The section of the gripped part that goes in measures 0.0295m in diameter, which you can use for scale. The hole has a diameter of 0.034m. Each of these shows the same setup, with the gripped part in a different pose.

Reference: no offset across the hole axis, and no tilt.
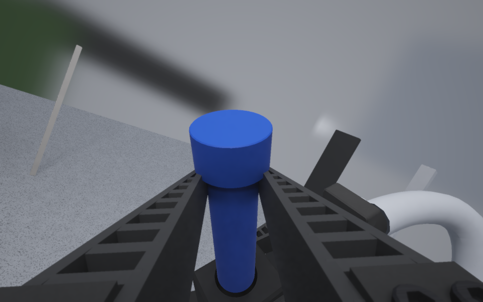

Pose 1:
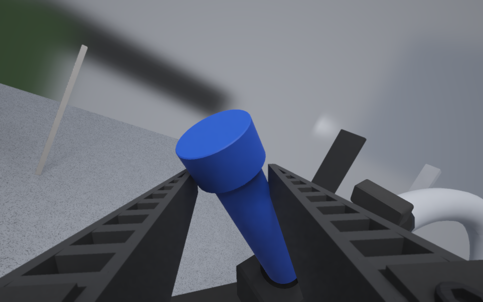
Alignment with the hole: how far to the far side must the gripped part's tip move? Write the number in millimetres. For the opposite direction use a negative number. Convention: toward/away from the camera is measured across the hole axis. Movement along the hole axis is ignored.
1.7
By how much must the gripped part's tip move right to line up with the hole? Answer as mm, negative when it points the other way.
-1.5
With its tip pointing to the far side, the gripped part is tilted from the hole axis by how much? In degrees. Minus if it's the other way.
9
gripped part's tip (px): [283, 263]
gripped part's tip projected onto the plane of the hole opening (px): [282, 269]
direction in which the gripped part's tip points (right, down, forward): [0.37, 0.76, 0.53]
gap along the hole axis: 7.7 mm

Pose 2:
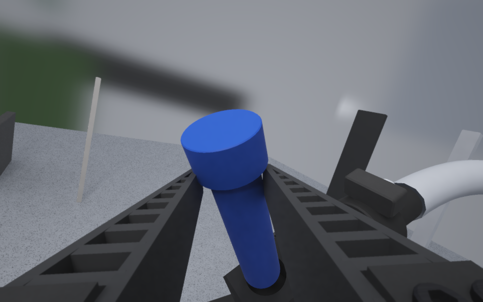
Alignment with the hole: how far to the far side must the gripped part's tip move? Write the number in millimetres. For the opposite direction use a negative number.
0.6
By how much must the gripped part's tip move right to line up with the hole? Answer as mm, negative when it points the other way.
2.1
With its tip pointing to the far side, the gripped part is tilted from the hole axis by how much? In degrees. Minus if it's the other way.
1
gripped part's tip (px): [261, 268]
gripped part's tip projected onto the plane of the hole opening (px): [263, 274]
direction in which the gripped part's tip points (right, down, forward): [0.20, 0.81, 0.55]
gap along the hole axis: 8.9 mm

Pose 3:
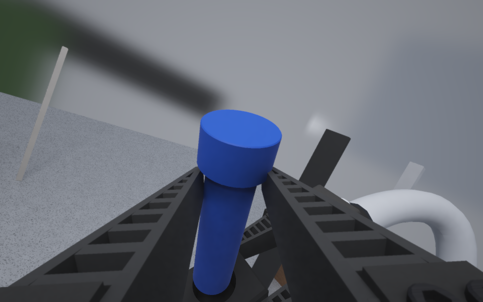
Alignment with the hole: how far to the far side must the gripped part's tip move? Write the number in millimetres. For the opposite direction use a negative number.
-2.5
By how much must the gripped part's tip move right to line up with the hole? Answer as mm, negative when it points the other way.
1.0
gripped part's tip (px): [212, 274]
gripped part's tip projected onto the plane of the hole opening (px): [212, 278]
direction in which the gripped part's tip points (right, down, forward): [-0.18, 0.84, 0.51]
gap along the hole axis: 5.6 mm

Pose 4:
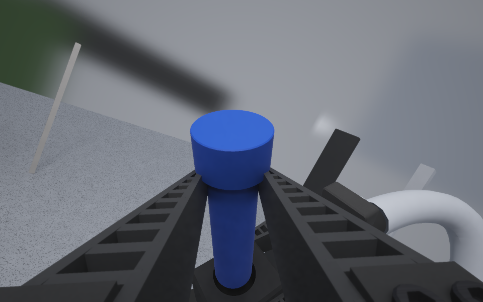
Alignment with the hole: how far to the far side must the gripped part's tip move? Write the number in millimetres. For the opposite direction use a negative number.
-2.7
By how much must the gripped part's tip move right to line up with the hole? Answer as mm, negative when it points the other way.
0.8
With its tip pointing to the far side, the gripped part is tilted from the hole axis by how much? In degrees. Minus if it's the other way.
2
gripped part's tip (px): [233, 268]
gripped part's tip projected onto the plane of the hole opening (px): [233, 269]
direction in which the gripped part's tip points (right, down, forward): [-0.02, 0.82, 0.57]
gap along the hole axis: 0.6 mm

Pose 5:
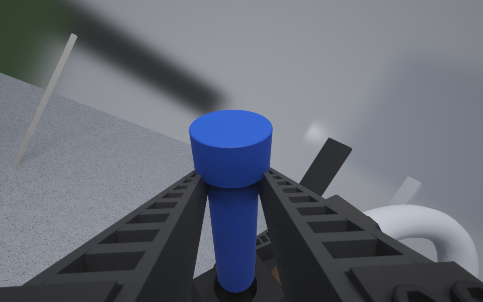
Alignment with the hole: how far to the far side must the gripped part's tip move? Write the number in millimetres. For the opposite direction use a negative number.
-5.5
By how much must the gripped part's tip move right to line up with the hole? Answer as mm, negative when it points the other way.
0.6
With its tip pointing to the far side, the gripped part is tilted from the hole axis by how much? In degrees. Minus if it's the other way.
1
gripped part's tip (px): [236, 272]
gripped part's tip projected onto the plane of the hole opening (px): [235, 276]
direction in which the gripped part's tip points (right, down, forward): [0.01, 0.84, 0.54]
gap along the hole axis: 6.0 mm

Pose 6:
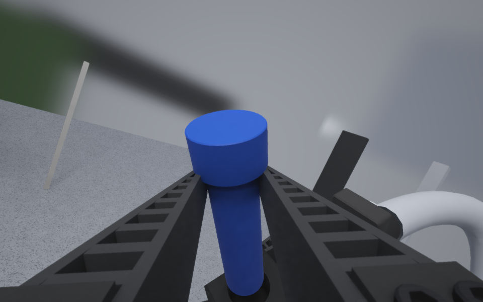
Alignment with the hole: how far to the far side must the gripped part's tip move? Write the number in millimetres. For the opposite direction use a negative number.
-2.0
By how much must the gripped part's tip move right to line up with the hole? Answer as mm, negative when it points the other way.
2.3
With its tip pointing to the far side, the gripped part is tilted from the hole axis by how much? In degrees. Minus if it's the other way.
0
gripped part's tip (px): [244, 275]
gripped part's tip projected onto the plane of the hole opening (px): [245, 283]
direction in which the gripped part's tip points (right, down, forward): [0.08, 0.85, 0.51]
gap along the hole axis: 11.0 mm

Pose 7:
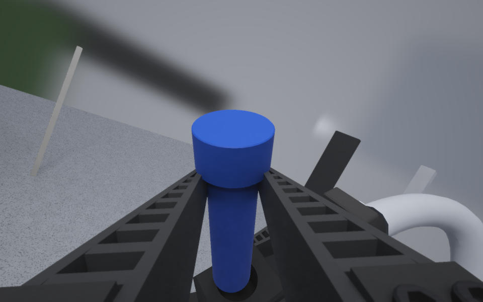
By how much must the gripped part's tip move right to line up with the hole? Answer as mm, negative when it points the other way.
4.1
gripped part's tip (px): [231, 272]
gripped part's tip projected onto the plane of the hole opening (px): [231, 278]
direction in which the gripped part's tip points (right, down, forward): [-0.03, 0.84, 0.54]
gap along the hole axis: 8.7 mm
